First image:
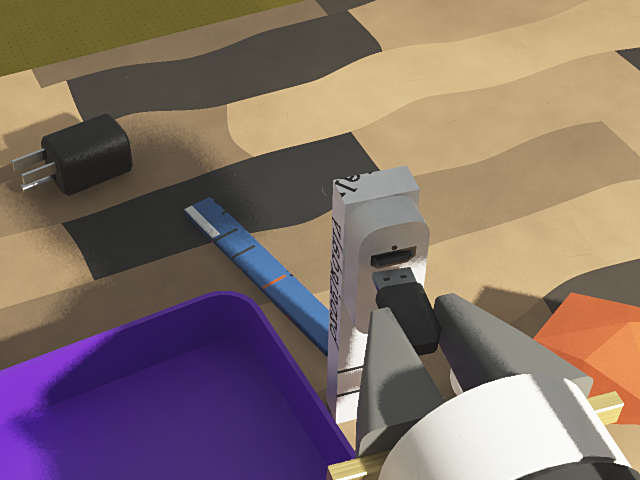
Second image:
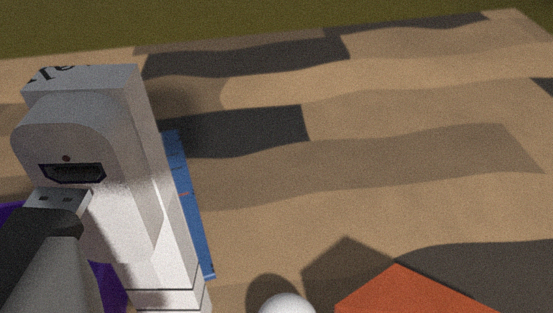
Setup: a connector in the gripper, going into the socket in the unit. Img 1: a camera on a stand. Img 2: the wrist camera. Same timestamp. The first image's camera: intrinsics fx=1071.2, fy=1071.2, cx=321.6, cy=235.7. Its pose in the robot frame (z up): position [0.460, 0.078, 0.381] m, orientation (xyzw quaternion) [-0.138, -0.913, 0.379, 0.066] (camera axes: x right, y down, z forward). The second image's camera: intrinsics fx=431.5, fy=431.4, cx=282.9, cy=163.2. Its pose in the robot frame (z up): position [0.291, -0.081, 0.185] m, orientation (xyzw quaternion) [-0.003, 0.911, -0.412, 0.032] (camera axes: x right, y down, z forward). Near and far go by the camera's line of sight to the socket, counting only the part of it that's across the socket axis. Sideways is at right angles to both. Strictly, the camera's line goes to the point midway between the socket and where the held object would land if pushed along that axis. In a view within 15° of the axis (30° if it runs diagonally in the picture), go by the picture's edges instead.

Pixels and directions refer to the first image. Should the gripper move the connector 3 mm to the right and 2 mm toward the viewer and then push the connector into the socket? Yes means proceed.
No. Swing the connector's tail end 3 degrees to the right, pivoting on its tip. Twist it 3 degrees anticlockwise, as seen from its tail end. Then make that move, and slide it straight in.
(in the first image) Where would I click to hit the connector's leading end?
[390, 273]
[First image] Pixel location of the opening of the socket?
[393, 258]
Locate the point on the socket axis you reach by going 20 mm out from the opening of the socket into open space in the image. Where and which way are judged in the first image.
[413, 298]
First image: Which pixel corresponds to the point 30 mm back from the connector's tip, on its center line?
[418, 338]
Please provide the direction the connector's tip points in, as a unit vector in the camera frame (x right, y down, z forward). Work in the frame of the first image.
[-0.26, -0.70, 0.67]
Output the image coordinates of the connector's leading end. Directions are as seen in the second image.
[66, 192]
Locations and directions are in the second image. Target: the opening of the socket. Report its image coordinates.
[74, 173]
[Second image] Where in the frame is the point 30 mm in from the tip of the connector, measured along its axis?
[3, 295]
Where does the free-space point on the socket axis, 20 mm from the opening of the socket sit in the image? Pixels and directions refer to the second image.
[39, 233]
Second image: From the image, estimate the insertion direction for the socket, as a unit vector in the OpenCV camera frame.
[0.03, -0.66, 0.75]
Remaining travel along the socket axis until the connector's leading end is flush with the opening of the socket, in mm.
4 mm
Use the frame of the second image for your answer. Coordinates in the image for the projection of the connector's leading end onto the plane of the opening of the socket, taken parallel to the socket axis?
[71, 183]
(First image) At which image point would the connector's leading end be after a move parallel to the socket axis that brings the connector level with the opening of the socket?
[387, 266]
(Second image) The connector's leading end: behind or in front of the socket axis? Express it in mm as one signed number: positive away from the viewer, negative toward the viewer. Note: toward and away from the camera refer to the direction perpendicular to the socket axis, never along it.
4
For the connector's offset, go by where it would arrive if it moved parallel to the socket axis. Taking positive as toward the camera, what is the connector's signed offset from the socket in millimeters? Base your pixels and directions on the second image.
-4 mm
